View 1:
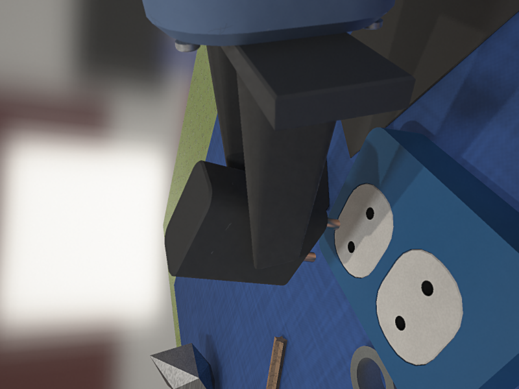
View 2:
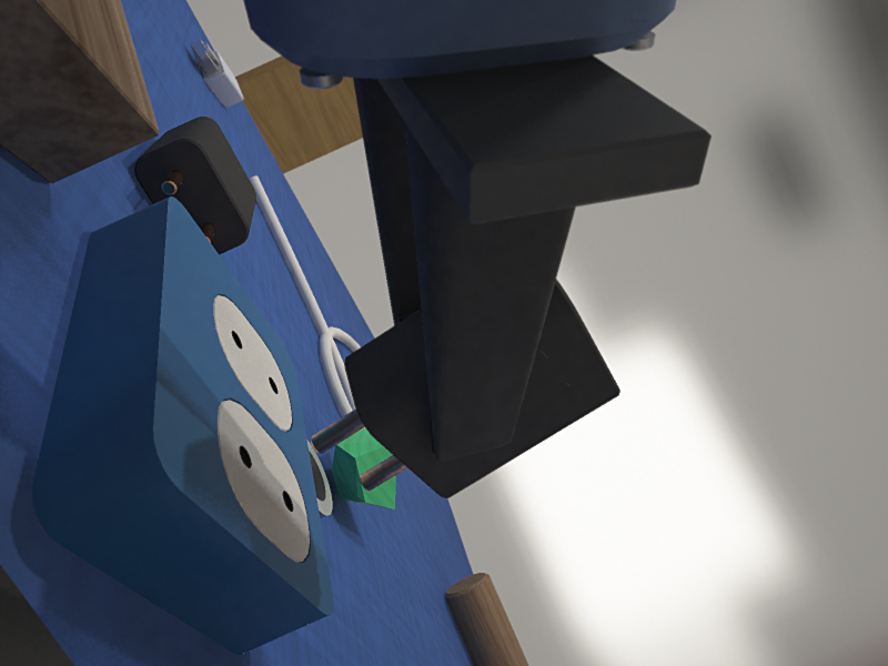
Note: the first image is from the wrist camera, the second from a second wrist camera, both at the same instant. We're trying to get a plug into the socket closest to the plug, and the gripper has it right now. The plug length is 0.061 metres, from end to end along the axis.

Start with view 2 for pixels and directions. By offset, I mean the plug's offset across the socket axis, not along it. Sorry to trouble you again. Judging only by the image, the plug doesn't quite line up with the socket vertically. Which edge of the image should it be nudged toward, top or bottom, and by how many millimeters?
Top, 3.7 mm

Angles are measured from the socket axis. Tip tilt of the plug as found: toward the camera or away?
As found, the tip is tilted 7.5° away from the camera.

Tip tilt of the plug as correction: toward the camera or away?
As correction, the tip should be tilted 7.5° toward the camera.

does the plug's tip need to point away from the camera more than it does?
no

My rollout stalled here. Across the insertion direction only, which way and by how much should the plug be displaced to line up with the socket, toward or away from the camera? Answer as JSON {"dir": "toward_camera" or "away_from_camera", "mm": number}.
{"dir": "toward_camera", "mm": 4.8}

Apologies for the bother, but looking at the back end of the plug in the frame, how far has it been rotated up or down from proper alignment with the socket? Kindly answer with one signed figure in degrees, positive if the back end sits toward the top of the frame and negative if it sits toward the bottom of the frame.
+7.5°

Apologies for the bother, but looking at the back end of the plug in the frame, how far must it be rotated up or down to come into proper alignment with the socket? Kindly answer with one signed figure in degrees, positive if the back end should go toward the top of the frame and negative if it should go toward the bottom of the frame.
-7.5°

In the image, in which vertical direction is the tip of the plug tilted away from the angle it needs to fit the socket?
Down
